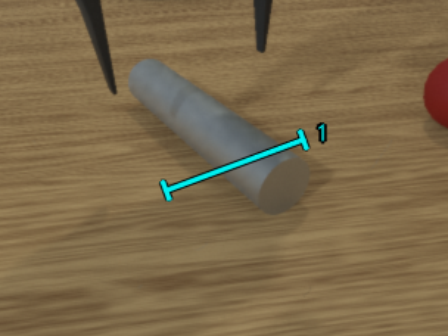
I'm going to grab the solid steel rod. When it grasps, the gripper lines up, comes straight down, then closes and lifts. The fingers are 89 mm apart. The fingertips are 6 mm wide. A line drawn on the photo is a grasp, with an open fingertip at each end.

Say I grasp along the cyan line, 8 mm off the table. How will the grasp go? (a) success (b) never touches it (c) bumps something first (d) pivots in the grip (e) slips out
d
